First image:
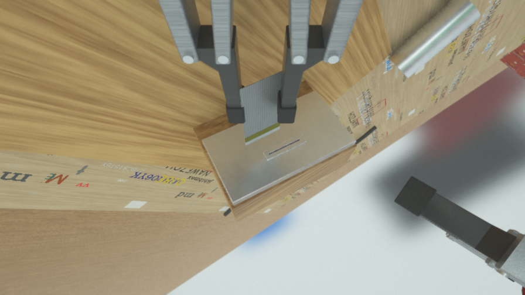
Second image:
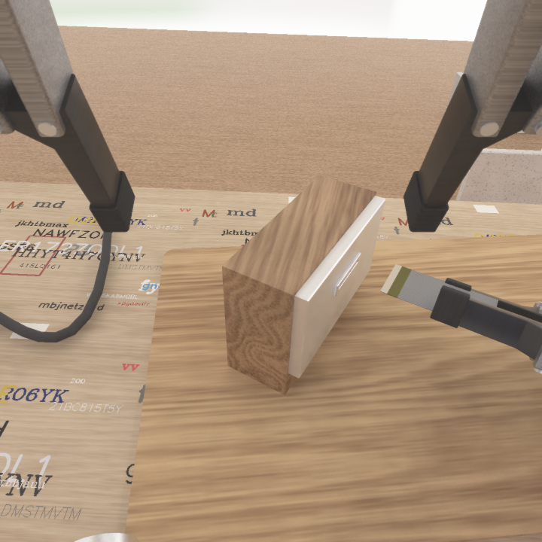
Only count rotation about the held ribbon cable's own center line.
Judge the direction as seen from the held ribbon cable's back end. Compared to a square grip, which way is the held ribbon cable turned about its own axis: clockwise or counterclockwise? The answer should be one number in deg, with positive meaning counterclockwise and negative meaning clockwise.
30
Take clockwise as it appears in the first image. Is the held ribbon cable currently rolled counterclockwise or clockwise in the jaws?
Counterclockwise
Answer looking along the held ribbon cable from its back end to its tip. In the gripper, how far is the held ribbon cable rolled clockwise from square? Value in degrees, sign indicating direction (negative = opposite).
-30
